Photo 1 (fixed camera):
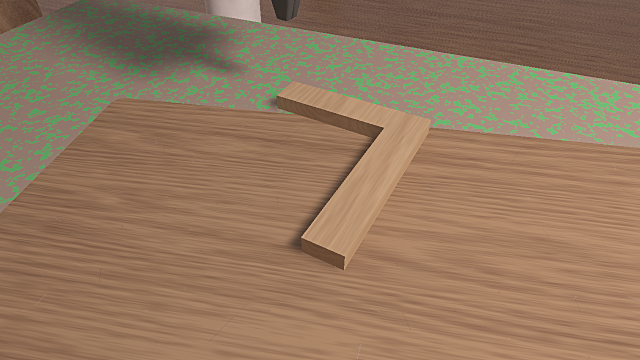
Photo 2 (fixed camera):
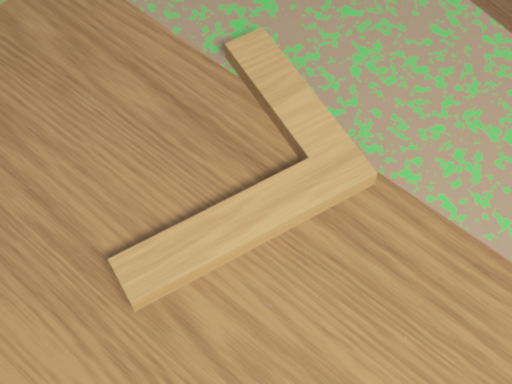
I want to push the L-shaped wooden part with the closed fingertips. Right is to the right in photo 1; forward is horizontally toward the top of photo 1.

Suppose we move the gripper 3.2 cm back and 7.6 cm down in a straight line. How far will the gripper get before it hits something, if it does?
About 5.6 cm
